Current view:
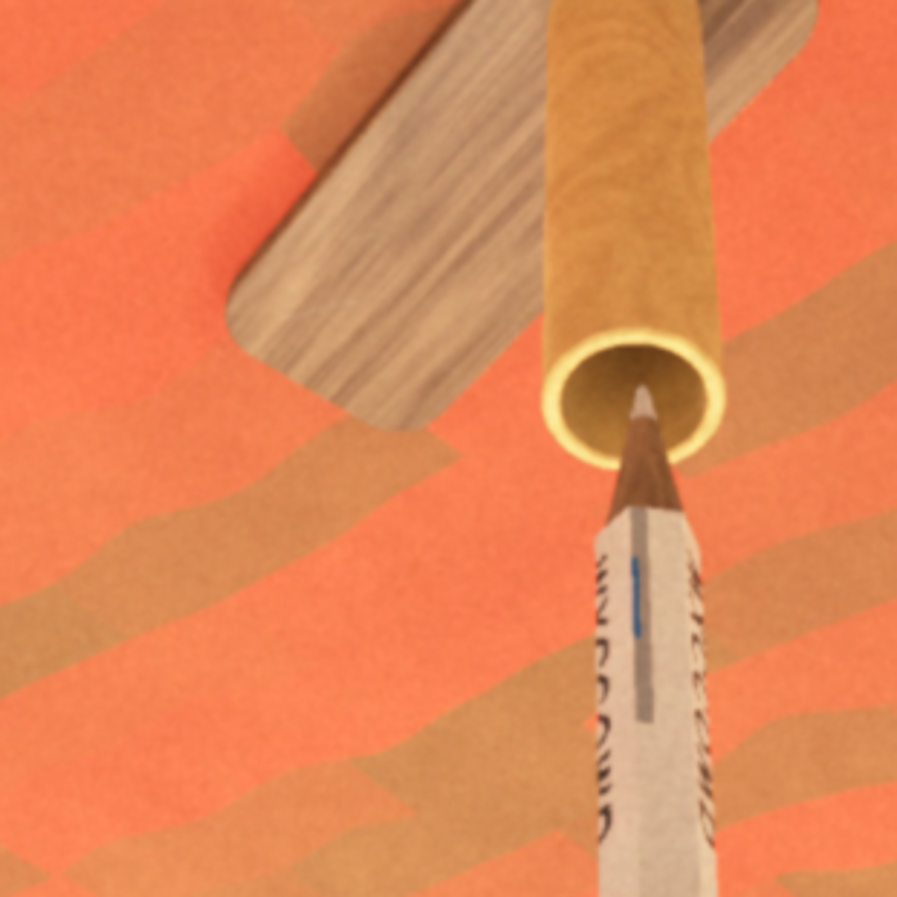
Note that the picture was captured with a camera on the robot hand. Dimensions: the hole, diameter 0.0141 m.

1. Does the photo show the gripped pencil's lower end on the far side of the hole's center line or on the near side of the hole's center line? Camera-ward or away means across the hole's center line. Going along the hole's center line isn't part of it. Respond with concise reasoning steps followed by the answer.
Leading end at (642, 390), hole at (633, 404)
Gap along the axis ≈ 8.7 mm
Pushed straight in, it lands at (640, 326)
Its miss has a component of 78.1 px to the near side
Scale that way ≈ 8.58 px/mm
Offset = 78.1 / 8.58 = 9.1 mm
So: near side

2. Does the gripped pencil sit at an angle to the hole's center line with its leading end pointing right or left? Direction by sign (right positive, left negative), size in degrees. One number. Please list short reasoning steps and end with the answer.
Leading end at (642, 390)
50 mm back along its center line: (657, 849)
If it were straight, that would be at (655, 845)
The difference has a component of 1.4 px right
At about 13.6 px/mm, that's 1.4 / 13.6 = 0.1 mm
Its back end leans asin(0.1 / 50) = 0° that way
So: 0

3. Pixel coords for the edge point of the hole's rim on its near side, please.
(631, 344)

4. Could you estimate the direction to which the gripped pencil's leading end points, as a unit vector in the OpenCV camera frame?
[0.00, -0.82, 0.58]

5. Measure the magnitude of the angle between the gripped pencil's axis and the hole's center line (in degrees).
1°
